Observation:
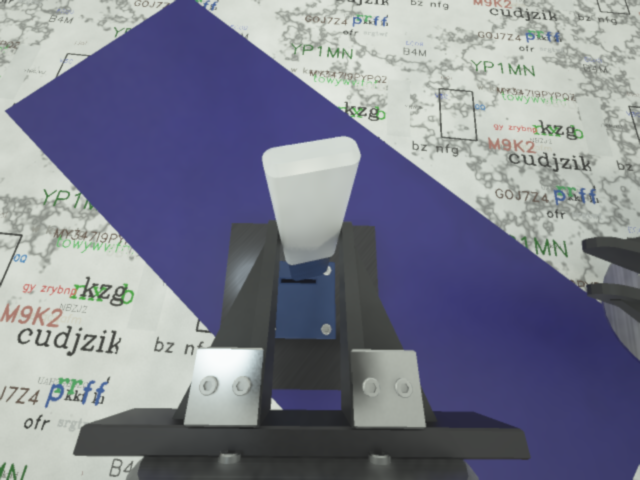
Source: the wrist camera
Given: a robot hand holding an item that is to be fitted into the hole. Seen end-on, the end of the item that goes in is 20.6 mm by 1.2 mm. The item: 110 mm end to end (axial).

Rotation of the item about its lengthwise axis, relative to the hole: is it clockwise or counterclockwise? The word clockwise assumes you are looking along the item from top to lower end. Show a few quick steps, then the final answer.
Across its lower end, its midline runs from (296, 280) to (321, 274)
Matched to the hole, that would run from (296, 277) to (321, 277)
So it's rolled about 14° counterclockwise
Final answer: Counterclockwise

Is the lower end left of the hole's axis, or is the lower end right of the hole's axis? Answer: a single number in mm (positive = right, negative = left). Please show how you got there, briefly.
Lower end at (309, 277), hole at (298, 280)
Gap along the axis ≈ 8.8 mm
Pushed straight in, it lands at (309, 279)
Its miss has a component of 10.6 px right
Scale that way ≈ 1.59 px/mm
Offset = 10.6 / 1.59 = 6.7 mm
Final answer: +6.7

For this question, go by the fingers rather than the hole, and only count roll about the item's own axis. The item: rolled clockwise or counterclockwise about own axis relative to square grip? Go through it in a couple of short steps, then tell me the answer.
Across its lower end, its midline runs from (296, 280) to (321, 274)
Square in the fingers, that would run from (296, 277) to (321, 277)
So it's rolled about 14° counterclockwise
Final answer: Counterclockwise

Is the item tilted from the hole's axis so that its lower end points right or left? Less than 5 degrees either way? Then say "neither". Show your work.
Lower end at (309, 277)
50 mm back along its center line: (309, 247)
If it were straight, that would be at (308, 264)
The difference has a component of 0.7 px right
At about 2.38 px/mm, that's 0.7 / 2.38 = 0.3 mm
Its top leans asin(0.3 / 50) = 0° that way
Final answer: neither

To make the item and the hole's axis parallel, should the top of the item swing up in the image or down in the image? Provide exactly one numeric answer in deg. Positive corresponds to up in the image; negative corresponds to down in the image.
-8

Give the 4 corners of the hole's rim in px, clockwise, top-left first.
(281, 278), (316, 279), (316, 283), (280, 282)

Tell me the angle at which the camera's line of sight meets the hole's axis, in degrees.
6 degrees

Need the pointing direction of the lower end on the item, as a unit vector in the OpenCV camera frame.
[-0.02, 0.42, 0.91]
